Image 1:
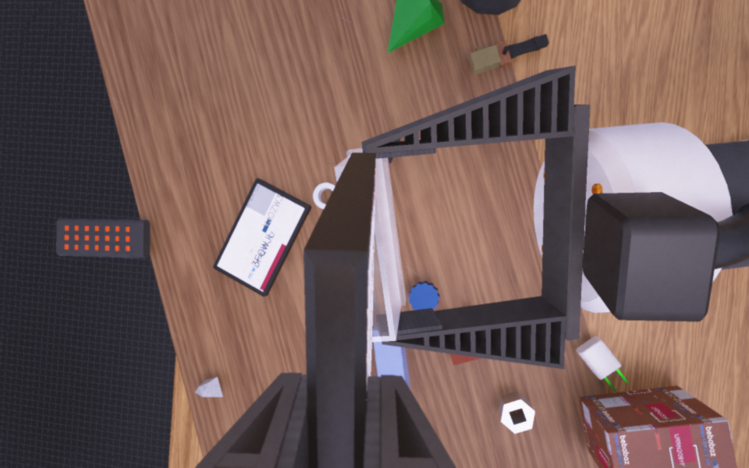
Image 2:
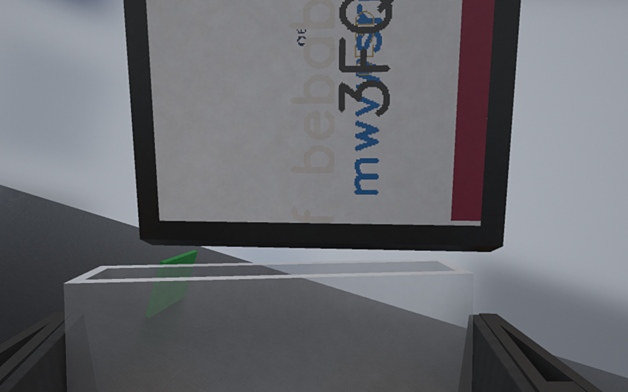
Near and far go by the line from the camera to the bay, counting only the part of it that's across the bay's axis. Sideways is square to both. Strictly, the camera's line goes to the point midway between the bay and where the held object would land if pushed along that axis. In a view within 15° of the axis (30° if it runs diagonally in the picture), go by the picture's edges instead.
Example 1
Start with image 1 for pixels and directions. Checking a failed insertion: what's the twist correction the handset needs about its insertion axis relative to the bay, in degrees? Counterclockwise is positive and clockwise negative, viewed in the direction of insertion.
9°
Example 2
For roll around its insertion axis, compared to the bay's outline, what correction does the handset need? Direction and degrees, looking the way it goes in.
Counterclockwise 9°
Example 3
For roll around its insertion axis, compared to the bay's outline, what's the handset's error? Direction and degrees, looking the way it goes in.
Clockwise 9°
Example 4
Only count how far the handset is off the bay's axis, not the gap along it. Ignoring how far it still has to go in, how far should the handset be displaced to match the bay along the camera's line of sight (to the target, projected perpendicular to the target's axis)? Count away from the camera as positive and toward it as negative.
+6.4 mm
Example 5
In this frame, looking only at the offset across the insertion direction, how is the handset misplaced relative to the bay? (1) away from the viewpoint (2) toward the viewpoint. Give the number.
2
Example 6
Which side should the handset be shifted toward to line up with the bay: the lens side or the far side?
the far side
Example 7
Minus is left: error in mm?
-3.3 mm
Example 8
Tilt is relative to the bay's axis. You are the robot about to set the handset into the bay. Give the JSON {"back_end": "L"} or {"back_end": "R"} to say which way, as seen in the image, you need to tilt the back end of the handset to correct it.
{"back_end": "L"}
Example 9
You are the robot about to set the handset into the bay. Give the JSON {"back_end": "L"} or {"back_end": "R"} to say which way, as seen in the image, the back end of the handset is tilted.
{"back_end": "R"}
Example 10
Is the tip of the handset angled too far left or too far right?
Too far left
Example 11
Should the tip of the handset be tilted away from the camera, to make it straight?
No
